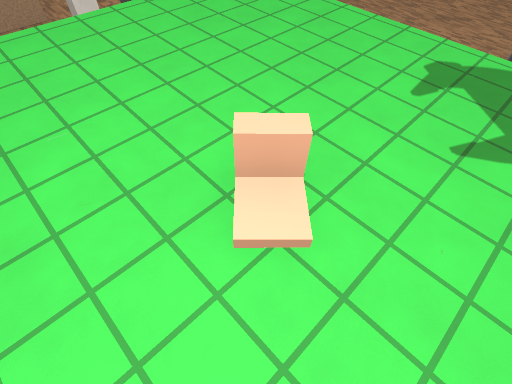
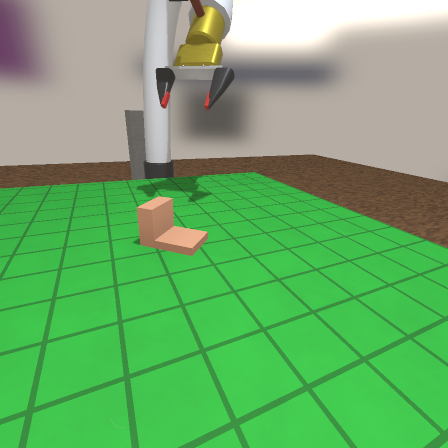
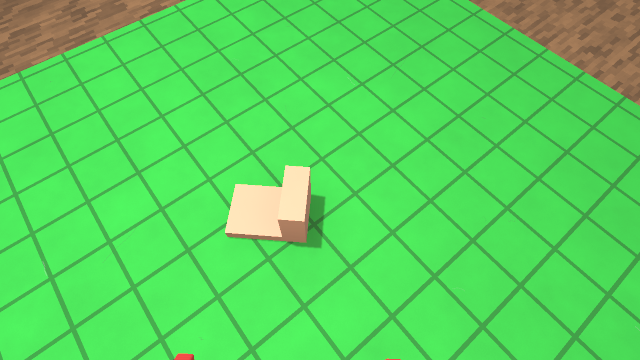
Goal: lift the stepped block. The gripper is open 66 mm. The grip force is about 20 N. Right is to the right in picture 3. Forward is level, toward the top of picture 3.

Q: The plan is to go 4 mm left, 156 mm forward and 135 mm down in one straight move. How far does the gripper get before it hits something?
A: All the way
